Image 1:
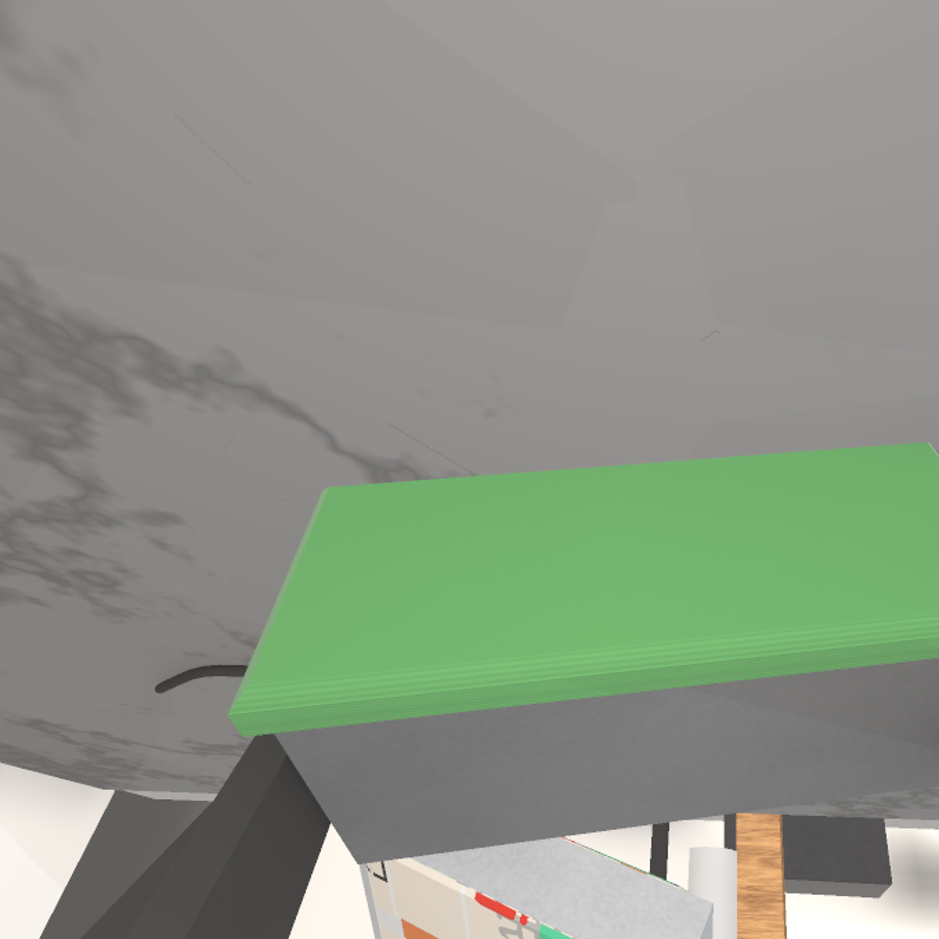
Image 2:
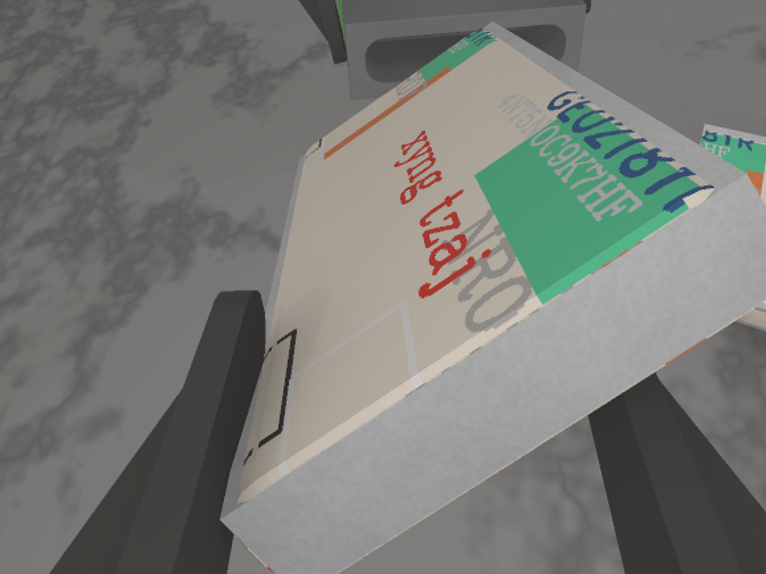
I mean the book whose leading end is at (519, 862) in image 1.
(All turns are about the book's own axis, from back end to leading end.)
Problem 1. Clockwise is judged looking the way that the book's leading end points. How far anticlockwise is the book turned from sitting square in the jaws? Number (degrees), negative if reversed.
33
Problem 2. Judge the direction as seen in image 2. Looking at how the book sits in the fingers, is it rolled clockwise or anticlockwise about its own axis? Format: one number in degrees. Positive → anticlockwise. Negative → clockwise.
33
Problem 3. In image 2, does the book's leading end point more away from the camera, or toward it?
away
